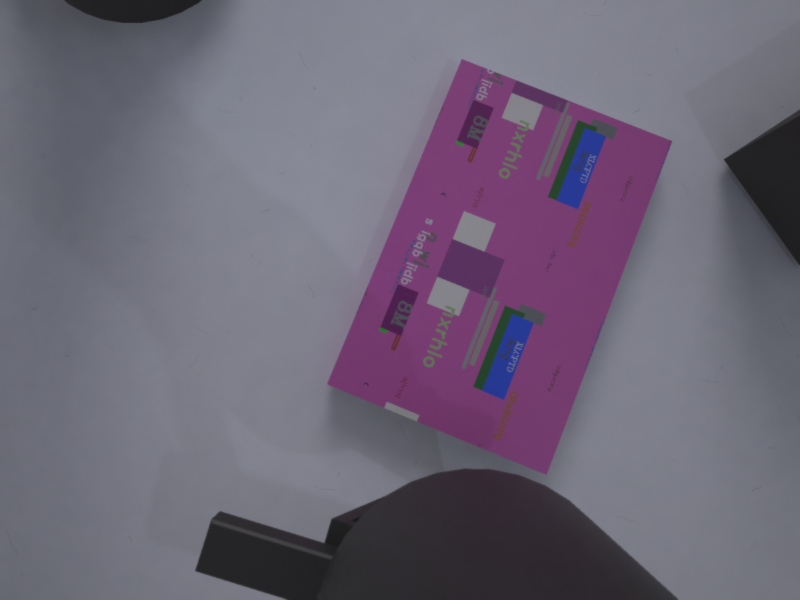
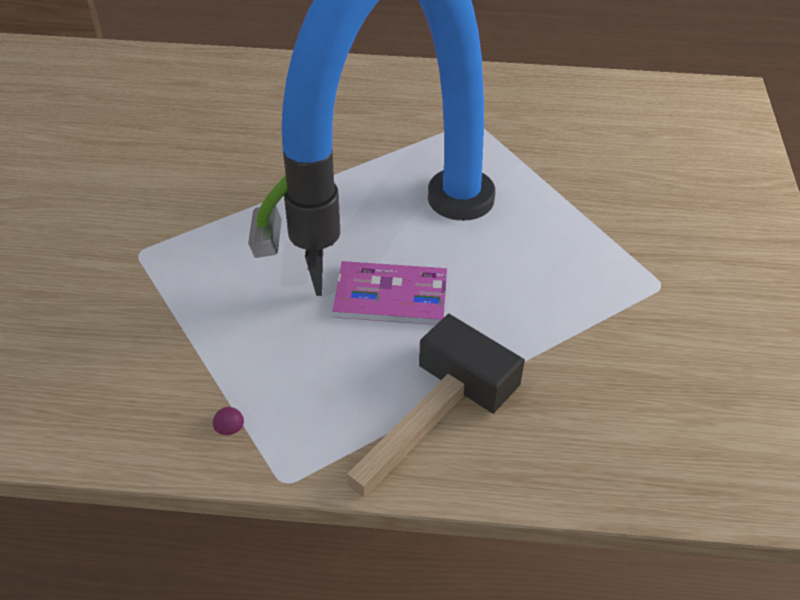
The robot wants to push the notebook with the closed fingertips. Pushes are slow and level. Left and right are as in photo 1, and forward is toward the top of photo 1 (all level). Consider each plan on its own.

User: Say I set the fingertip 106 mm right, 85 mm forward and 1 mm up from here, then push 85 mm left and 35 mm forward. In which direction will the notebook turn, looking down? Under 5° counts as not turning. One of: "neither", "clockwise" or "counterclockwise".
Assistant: counterclockwise

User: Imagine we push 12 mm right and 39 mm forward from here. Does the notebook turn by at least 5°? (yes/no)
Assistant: no

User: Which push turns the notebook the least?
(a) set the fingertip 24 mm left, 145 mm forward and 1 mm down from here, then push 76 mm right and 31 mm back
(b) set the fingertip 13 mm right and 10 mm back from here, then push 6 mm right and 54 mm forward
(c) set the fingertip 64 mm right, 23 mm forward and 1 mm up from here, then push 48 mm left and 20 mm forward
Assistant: (b)

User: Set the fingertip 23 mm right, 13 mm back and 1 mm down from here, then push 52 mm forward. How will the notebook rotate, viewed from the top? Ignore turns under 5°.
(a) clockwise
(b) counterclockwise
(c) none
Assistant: c

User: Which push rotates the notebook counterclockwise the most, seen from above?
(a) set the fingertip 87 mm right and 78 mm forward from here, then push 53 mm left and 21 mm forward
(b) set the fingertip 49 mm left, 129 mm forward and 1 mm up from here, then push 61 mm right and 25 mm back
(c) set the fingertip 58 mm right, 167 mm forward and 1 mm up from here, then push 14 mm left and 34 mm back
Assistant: (a)

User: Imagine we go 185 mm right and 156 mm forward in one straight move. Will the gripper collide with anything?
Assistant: Yes.

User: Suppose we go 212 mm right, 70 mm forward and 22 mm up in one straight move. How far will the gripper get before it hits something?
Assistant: About 25 mm

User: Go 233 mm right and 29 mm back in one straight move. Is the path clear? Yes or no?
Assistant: Yes
